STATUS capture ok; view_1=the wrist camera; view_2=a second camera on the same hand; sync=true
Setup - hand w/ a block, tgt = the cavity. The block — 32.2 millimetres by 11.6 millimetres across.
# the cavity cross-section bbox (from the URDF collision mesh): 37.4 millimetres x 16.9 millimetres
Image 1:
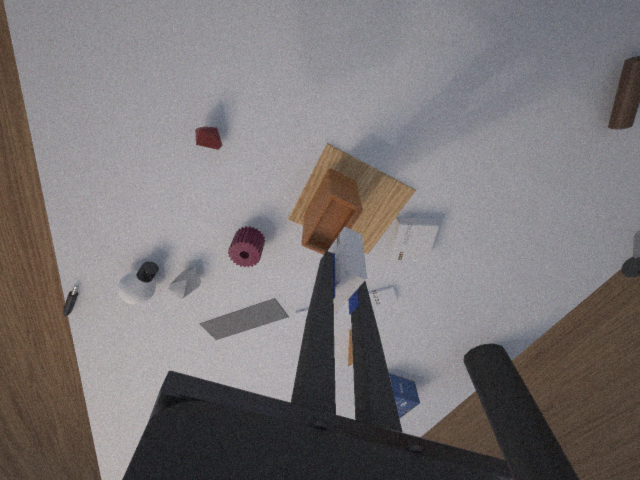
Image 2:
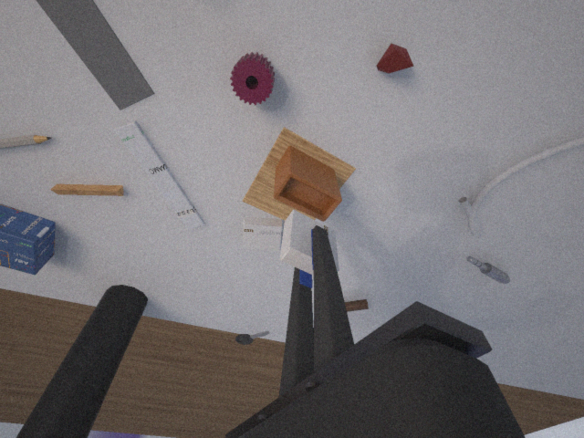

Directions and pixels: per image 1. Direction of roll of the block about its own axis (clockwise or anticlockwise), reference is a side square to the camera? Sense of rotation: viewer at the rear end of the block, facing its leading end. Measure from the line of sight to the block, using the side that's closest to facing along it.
Clockwise

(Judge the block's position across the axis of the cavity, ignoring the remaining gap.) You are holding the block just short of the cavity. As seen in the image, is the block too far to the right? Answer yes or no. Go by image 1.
Yes

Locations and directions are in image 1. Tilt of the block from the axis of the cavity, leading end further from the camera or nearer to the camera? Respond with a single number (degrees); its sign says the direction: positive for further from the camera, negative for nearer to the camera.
-4

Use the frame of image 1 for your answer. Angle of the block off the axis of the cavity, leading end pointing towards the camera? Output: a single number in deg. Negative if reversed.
4
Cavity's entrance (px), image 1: (330, 228)
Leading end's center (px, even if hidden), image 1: (339, 248)
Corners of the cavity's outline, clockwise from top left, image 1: (333, 200), (356, 211), (328, 252), (307, 243)
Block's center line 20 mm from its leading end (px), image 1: (340, 271)
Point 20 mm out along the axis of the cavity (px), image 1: (331, 245)
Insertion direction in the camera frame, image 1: [0.00, -0.58, 0.82]
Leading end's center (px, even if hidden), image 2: (310, 225)
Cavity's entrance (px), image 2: (308, 199)
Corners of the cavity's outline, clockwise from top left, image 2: (291, 178), (336, 201), (322, 217), (279, 196)
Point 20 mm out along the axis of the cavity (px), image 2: (309, 215)
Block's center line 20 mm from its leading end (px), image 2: (309, 245)
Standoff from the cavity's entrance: 24.4 mm
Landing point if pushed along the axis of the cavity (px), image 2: (308, 204)
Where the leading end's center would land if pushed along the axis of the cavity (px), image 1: (337, 227)

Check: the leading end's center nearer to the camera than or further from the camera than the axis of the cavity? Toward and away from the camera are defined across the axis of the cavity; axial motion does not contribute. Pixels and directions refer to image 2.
Further

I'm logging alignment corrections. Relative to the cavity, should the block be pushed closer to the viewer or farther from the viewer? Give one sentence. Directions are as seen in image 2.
It should be pushed closer to the viewer.
